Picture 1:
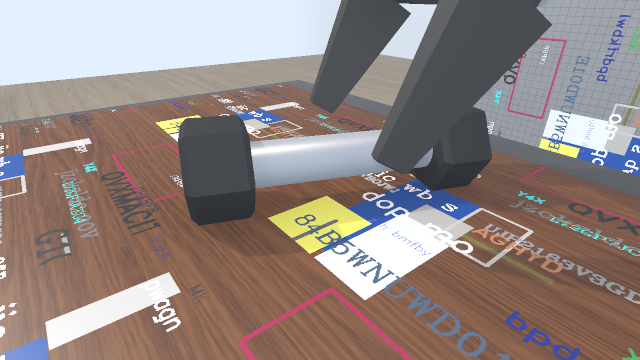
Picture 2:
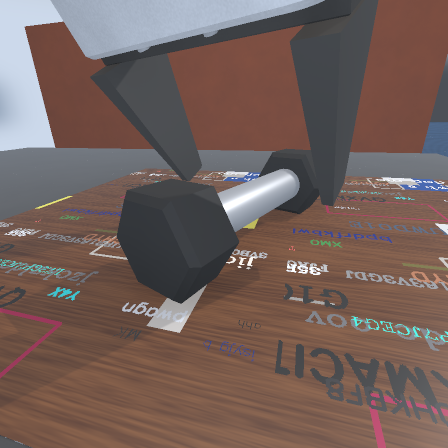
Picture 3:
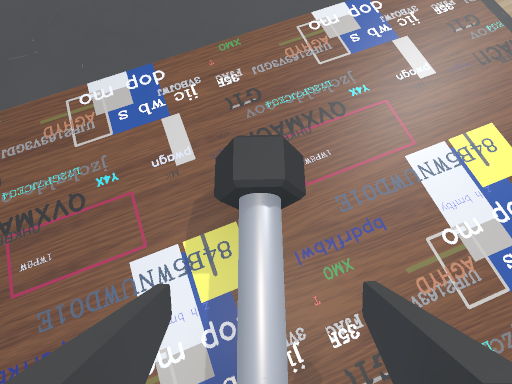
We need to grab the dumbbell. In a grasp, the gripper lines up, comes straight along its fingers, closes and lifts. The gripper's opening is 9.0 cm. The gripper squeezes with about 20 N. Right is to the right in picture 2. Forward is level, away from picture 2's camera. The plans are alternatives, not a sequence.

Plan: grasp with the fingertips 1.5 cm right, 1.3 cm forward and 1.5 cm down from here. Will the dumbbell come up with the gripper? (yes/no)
yes

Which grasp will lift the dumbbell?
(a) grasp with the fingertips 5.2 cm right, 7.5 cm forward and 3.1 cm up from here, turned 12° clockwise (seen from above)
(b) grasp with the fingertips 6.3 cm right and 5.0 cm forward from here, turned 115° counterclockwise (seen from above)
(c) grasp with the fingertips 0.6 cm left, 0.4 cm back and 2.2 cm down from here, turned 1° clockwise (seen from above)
(c)

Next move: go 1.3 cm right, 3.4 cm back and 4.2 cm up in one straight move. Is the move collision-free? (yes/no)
yes
